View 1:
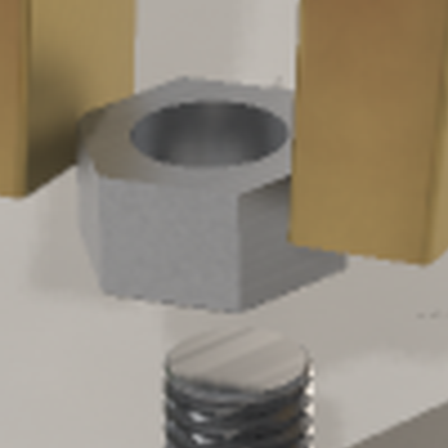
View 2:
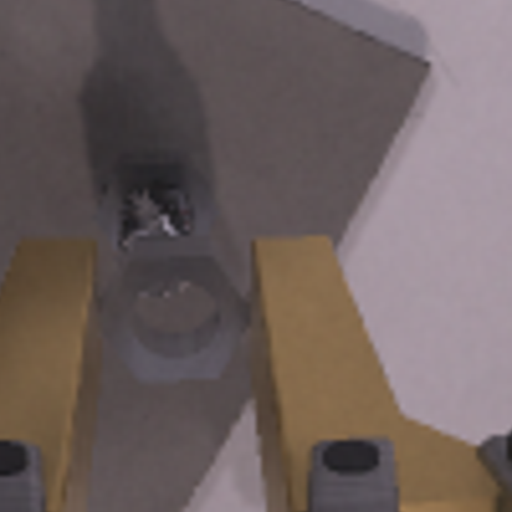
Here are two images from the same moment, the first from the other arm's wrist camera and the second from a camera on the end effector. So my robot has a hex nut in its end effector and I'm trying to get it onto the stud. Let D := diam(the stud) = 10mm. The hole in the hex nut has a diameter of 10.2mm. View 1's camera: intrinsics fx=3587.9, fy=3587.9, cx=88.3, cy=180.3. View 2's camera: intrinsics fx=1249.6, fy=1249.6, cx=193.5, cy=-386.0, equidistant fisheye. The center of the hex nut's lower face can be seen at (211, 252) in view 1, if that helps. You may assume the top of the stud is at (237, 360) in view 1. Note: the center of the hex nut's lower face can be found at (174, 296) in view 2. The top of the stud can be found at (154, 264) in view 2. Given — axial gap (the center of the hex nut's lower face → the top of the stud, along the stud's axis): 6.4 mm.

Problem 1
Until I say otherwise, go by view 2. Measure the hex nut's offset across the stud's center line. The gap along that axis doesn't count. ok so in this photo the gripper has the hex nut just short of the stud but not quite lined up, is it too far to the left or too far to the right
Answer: too far to the right
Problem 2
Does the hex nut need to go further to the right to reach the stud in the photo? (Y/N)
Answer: N
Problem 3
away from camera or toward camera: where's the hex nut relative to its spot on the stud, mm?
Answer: away from camera, 2.2 mm
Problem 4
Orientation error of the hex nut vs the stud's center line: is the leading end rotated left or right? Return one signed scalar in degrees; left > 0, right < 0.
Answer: 0.0
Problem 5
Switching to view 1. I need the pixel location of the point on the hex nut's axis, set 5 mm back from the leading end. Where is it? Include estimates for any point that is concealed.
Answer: (210, 183)
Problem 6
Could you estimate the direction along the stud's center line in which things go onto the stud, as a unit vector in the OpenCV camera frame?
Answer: [0.03, 0.90, 0.43]
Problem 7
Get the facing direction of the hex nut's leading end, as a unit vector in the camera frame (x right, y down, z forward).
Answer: [0.03, 0.90, 0.43]
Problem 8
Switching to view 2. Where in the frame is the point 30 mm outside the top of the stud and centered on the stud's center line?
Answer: (150, 349)
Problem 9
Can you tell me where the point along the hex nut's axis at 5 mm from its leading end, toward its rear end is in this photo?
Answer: (175, 309)
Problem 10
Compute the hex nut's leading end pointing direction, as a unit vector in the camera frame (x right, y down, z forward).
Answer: [-0.02, 0.20, 0.98]
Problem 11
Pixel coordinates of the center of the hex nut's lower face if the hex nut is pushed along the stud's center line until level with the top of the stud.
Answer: (174, 280)
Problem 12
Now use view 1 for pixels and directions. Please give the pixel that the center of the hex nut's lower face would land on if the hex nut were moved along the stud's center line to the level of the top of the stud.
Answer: (213, 338)
